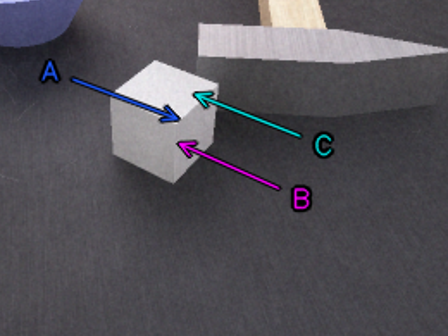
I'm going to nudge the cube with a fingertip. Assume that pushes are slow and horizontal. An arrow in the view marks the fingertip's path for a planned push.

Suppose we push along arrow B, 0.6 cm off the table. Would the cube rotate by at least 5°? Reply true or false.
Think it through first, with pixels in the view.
The push goes from [278, 188] to [179, 143].
In the view, it goes mostly left.
The center of mass is at [164, 120]. Projected to the push's height, it's at [163, 137].
The push's line passes through the center of mass.
Pushing left, through the center of mass, slides it with almost no turn.
Answer: false
